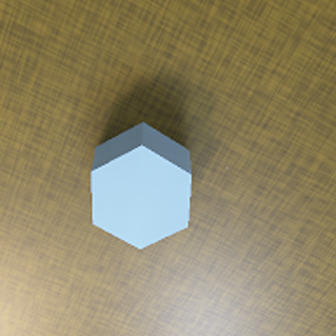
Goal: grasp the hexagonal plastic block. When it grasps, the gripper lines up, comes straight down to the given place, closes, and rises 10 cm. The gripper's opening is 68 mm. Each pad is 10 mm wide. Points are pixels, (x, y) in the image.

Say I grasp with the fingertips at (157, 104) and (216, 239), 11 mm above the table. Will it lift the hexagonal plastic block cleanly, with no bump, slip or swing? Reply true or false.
false
